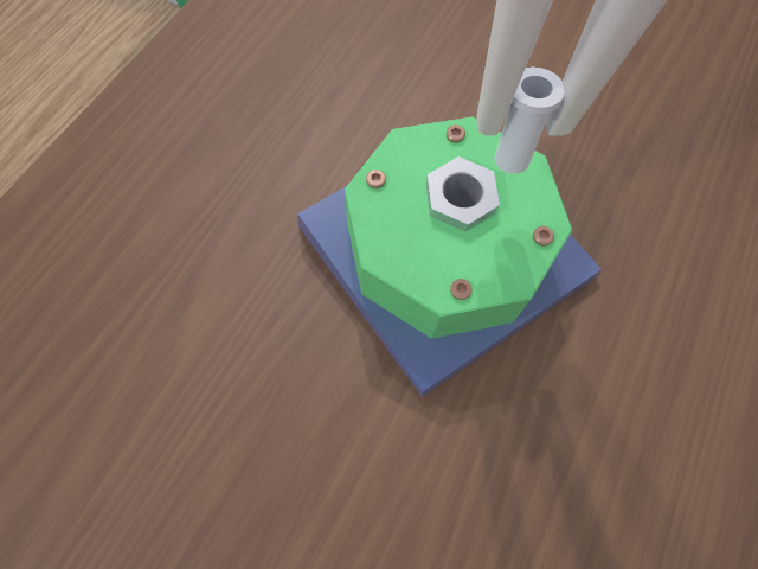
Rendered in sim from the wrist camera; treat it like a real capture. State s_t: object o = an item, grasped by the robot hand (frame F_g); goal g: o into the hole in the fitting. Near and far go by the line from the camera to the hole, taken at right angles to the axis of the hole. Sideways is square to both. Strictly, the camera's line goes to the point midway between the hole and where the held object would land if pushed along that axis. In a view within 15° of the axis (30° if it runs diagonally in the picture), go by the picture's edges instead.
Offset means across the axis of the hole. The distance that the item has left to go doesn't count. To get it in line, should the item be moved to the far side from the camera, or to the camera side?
To the camera side, 4.1 mm.
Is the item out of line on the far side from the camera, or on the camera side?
On the far side from the camera, 4.1 mm.
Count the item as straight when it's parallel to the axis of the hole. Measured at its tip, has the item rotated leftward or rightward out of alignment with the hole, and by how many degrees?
Rightward, 3°
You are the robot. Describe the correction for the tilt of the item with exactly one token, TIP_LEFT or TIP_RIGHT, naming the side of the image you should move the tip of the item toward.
TIP_LEFT
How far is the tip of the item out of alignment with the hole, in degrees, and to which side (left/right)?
3 degrees, right
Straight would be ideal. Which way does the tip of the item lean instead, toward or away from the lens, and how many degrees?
Toward the lens, 5°
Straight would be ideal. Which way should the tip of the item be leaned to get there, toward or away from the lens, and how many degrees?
Away from the lens, 5°
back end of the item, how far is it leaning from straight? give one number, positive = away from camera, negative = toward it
+5°
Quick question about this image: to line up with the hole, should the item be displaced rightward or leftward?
It should be displaced leftward.
